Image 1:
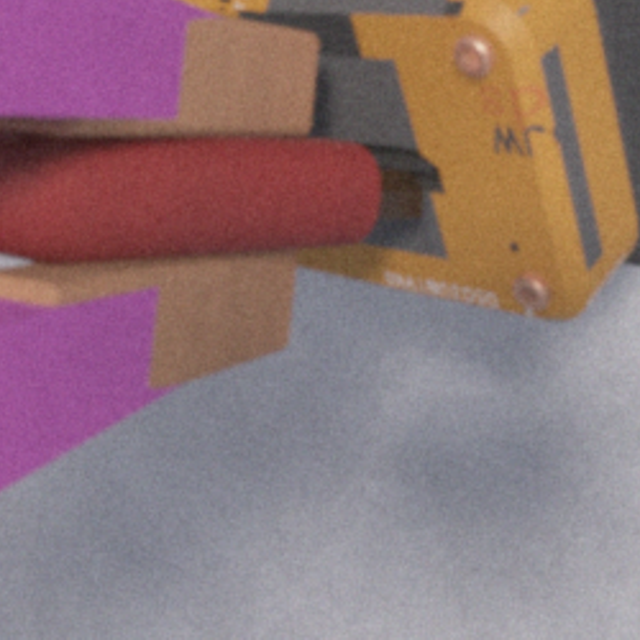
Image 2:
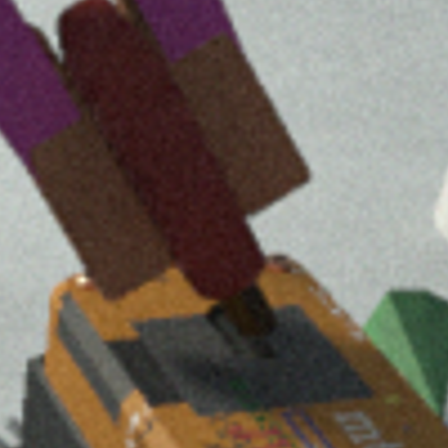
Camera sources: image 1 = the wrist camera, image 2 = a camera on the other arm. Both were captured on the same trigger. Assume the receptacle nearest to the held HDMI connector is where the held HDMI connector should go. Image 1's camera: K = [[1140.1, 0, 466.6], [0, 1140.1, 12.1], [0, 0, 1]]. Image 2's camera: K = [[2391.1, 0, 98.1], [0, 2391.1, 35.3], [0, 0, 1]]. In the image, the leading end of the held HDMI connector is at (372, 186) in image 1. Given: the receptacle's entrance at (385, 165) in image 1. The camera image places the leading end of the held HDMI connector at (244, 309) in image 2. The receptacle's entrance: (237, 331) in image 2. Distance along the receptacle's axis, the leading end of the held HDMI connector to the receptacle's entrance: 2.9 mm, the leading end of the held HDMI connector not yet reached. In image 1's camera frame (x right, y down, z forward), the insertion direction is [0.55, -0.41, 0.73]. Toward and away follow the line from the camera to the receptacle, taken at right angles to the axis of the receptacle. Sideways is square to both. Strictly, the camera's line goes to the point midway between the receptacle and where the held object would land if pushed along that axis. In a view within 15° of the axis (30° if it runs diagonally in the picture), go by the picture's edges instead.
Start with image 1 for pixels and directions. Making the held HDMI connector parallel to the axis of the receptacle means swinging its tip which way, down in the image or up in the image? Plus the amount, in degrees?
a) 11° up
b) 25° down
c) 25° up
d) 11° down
c
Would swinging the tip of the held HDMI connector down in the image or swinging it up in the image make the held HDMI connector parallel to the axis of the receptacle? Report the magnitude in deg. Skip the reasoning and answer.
25° up
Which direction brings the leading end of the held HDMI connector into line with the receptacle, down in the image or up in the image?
Up
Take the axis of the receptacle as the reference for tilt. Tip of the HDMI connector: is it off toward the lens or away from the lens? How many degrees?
Away from the lens, 18°
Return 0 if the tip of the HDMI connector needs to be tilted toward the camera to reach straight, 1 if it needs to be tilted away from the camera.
0
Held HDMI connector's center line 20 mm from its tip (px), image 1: (225, 188)
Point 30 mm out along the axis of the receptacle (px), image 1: (175, 342)
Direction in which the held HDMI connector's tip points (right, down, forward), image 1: [0.59, 0.12, 0.80]
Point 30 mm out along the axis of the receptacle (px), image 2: (262, 113)
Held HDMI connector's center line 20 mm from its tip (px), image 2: (181, 192)
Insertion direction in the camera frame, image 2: [-0.08, 0.93, 0.37]
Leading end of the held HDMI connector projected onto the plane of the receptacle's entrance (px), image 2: (241, 330)
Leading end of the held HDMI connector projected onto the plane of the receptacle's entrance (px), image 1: (389, 172)
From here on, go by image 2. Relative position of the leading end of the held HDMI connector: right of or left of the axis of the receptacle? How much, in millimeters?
0.6 mm right
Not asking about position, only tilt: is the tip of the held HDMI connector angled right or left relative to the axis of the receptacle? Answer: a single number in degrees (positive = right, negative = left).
27
